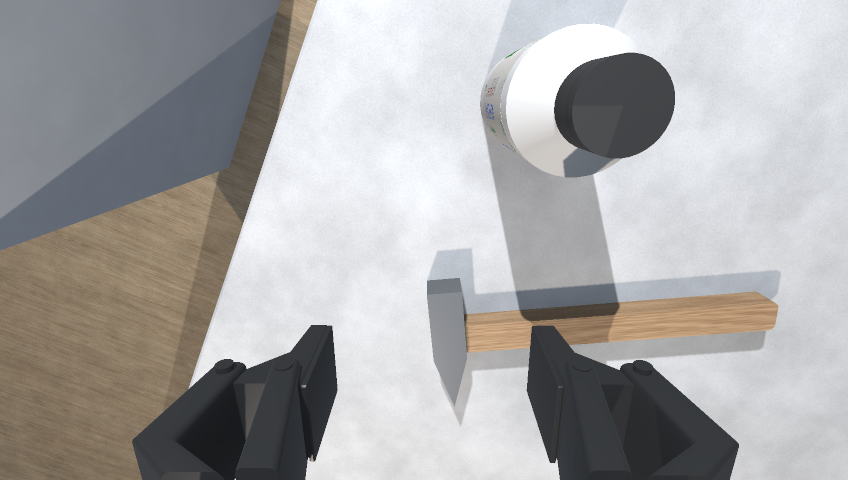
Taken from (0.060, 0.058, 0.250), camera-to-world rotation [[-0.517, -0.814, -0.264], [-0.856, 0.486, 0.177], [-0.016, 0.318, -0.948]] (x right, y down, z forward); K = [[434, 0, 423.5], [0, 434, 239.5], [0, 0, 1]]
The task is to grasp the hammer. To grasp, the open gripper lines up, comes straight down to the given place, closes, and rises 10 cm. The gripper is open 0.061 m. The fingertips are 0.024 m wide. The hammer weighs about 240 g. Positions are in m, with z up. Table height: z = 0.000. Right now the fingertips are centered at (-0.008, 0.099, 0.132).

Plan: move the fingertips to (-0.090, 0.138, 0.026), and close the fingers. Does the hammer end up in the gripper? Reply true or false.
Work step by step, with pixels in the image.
Open fingertips: (395, 385) and (494, 385)
Their height above the table: 0.026 m
Way in: clear.
Between the pads: nothing. They close 0.006 m short of it.
Answer: false

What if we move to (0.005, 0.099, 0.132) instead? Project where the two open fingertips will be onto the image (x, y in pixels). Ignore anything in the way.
(310, 325) and (508, 325)

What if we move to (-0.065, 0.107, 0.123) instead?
(408, 466) and (571, 467)

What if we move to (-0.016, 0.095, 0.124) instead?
(362, 355) and (543, 356)

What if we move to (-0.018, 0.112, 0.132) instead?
(318, 396) and (505, 397)
